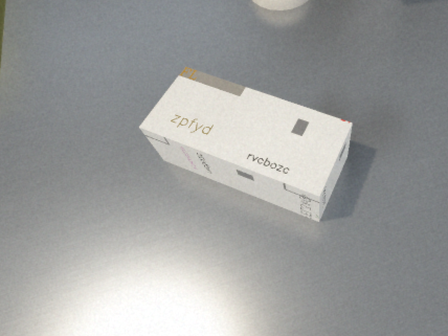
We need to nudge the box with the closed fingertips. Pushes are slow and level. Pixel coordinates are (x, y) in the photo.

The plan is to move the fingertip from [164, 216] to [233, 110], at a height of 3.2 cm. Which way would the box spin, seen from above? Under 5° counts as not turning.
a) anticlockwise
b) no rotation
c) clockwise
c
